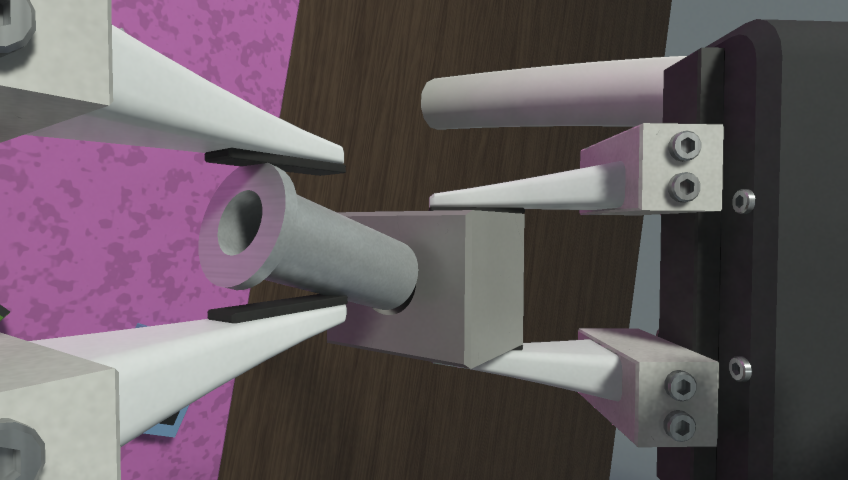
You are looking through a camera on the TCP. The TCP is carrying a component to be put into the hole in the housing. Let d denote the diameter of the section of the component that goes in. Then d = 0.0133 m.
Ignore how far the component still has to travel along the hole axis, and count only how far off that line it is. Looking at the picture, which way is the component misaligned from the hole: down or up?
Up
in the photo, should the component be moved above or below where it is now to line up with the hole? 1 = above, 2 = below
2
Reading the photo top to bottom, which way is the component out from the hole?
Toward the top
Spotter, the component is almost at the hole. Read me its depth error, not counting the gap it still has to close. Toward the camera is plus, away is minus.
+5 mm
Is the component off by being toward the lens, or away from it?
Toward the lens, 5 mm.
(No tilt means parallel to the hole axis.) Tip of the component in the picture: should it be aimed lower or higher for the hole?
higher
